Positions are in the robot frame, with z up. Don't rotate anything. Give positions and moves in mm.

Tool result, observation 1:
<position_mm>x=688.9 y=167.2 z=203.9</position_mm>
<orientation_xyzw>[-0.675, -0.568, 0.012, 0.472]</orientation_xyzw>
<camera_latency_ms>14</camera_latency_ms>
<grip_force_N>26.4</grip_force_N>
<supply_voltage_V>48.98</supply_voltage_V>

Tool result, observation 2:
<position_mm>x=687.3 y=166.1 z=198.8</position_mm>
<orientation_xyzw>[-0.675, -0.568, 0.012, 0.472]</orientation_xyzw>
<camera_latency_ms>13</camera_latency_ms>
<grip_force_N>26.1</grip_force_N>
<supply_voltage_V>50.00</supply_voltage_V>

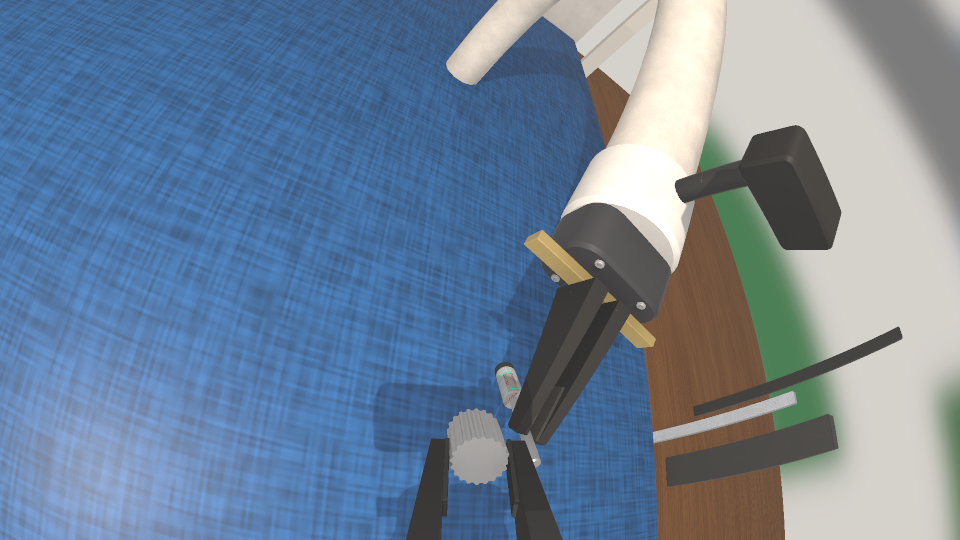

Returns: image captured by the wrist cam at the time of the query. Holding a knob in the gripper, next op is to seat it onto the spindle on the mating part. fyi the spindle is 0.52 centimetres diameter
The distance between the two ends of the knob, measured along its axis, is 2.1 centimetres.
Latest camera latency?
13 ms
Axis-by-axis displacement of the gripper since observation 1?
x=-1.6 y=-1.1 z=-5.1
